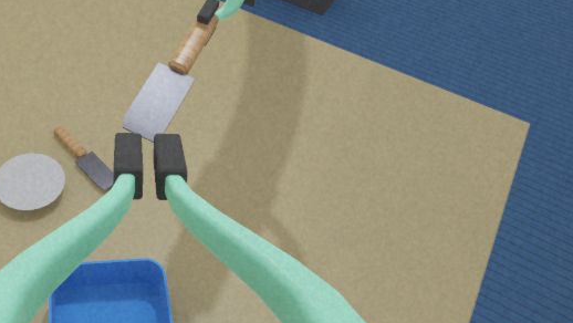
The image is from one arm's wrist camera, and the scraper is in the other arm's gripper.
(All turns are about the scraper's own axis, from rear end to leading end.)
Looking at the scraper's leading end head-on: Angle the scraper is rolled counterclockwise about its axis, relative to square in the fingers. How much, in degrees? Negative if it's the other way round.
-7
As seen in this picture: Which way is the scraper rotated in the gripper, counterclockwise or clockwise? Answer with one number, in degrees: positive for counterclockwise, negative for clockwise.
-7
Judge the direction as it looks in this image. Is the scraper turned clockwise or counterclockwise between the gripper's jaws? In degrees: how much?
7° clockwise
